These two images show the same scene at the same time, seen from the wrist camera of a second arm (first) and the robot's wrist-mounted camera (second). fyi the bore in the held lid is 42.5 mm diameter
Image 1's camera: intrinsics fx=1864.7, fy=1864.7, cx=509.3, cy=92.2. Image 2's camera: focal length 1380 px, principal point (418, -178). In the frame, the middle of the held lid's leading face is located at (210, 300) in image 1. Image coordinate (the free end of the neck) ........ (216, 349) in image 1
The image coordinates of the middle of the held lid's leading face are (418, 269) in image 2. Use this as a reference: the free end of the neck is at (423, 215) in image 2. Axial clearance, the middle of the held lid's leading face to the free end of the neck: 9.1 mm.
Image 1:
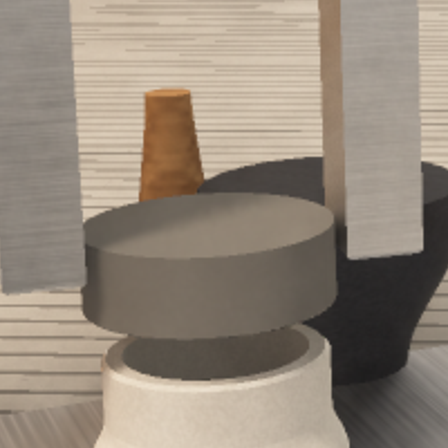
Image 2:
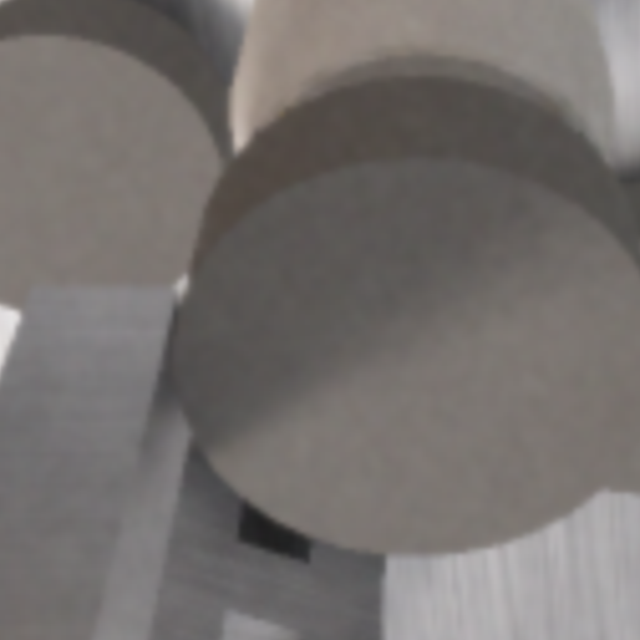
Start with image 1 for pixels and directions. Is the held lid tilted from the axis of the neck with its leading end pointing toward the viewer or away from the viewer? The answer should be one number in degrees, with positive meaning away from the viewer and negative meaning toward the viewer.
0

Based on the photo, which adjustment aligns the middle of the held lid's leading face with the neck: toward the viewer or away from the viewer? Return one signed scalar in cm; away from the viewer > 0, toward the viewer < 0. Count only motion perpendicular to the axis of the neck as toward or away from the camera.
0.01
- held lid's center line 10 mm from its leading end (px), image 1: (208, 246)
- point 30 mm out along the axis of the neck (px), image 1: (208, 186)
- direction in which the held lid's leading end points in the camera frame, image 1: [0.02, 0.98, 0.19]
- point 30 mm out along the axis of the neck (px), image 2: (424, 423)
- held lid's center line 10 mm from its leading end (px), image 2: (418, 337)
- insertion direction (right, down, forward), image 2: [0.00, -0.34, 0.94]
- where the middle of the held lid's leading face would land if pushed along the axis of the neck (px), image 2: (418, 214)
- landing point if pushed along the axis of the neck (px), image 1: (213, 349)

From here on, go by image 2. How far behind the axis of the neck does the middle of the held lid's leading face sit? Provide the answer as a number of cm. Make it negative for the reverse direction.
0.00
